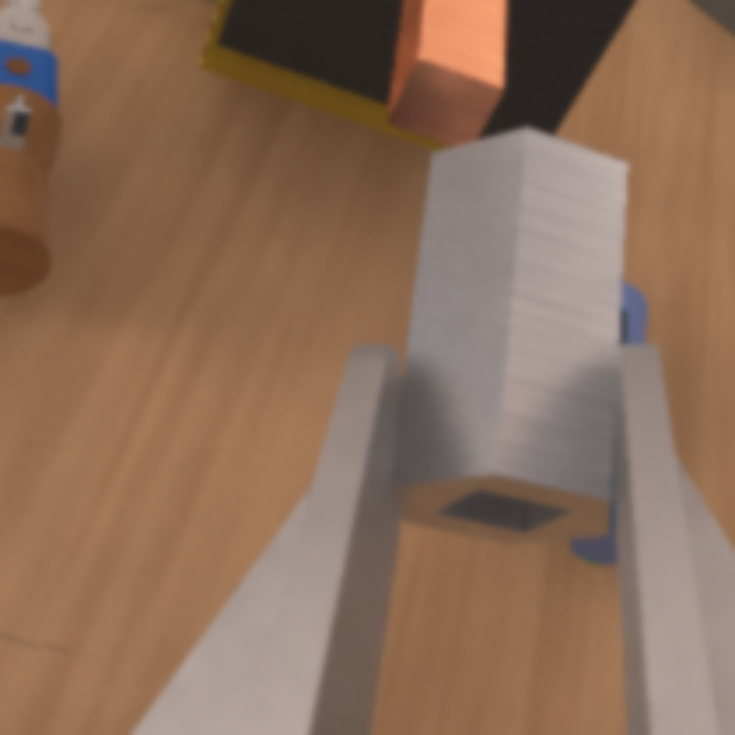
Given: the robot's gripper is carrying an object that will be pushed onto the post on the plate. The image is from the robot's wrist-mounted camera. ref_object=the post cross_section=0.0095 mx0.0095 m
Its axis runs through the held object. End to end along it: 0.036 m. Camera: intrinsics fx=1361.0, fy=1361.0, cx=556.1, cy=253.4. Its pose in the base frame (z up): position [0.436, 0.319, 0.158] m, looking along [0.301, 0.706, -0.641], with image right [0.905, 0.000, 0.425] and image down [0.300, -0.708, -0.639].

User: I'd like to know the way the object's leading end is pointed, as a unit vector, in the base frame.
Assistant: [-0.07, 0.95, 0.31]
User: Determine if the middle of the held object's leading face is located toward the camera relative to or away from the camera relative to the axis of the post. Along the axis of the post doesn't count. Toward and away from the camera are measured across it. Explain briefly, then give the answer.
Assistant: Leading end at [531, 184], post at [444, 106]
Gap along the axis ≈ 3.6 mm
Pushed straight on, it lands at [532, 161]
Its miss has a component of 50.6 px away from the camera
Scale that way ≈ 7.27 px/mm
Offset = 50.6 / 7.27 = 7.0 mm
Final answer: away
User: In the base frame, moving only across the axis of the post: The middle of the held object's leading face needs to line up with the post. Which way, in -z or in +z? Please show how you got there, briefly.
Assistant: Move right ≈ -9.5 mm, along [0.94, 0.00, 0.35]
Move away from the camera ≈ -7.0 mm, along [0.35, 0.00, -0.94]
z: -9.5 × 0.35 + -7.0 × -0.94 = 3.3 mm
Final answer: +z
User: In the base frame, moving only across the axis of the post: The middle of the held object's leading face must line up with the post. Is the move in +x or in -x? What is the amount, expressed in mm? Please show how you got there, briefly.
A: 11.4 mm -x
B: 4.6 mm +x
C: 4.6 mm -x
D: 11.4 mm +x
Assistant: Move right ≈ -9.5 mm, along [0.94, 0.00, 0.35]
Move away from the camera ≈ -7.0 mm, along [0.35, 0.00, -0.94]
x: -9.5 × 0.94 + -7.0 × 0.35 = -11.4 mm
Final answer: A
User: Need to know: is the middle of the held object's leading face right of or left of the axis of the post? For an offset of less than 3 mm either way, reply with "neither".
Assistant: right
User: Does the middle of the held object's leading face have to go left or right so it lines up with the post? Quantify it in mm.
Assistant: left, 9.5 mm
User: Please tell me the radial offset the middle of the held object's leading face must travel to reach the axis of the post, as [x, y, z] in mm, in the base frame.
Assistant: [-11.4, 0.0, 3.1]
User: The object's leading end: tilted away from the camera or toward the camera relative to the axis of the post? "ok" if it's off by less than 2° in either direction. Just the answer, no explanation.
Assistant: toward
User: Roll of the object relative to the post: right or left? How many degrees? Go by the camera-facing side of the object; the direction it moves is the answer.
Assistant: right, 5°
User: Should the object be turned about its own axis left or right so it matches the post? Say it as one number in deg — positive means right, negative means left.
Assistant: -5
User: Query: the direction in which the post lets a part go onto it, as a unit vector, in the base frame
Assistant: [0.00, 1.00, 0.00]
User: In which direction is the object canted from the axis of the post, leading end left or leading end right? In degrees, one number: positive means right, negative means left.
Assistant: 3
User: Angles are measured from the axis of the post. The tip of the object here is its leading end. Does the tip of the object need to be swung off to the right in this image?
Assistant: No.
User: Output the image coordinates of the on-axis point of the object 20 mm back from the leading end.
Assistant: [516, 359]
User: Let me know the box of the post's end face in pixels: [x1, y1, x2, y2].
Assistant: [385, 56, 505, 152]
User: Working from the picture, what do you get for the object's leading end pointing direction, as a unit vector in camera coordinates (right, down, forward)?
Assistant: [0.07, -0.89, 0.45]
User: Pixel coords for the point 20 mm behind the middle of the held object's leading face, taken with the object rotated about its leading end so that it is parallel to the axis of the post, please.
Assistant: [528, 325]
